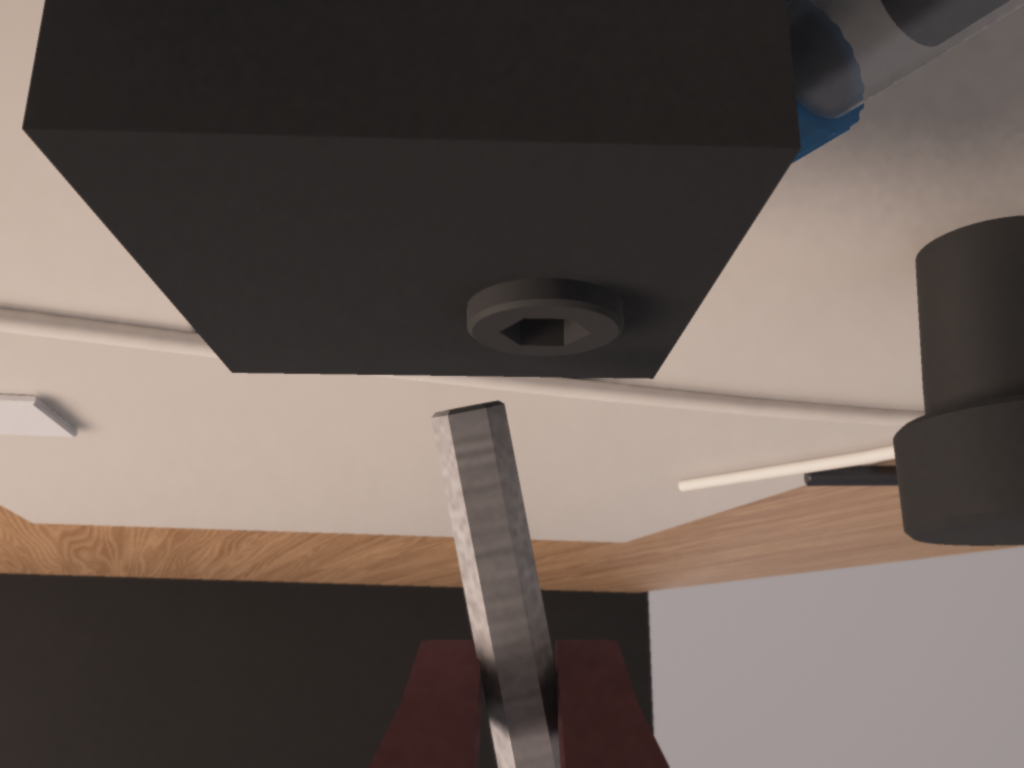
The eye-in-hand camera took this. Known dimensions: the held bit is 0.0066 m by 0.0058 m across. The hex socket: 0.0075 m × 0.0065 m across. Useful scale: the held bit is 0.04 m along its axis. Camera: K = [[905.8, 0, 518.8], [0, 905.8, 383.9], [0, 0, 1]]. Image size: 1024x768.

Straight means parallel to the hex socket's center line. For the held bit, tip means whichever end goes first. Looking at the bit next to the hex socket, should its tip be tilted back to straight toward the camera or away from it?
Its tip should be tilted back away from the camera.
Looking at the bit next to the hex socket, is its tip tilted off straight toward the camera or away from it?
Its tip is tilted off toward the camera.
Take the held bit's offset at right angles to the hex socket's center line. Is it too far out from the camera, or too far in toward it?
Too far out from the camera, 8 mm.
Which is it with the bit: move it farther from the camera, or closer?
Move it closer to the camera, 8 mm.
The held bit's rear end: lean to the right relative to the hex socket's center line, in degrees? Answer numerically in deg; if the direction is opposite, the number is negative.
11
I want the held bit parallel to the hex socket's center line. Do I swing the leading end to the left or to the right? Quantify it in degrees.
Right, 11°
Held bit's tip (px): (466, 406)
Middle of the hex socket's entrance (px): (545, 332)
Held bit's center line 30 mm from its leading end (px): (531, 738)
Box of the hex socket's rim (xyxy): [501, 318, 588, 346]
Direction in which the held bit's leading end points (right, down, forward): [-0.19, -0.98, 0.00]
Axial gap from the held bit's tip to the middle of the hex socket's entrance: 4 mm
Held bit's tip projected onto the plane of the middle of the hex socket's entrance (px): (467, 362)
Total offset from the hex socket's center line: 10 mm
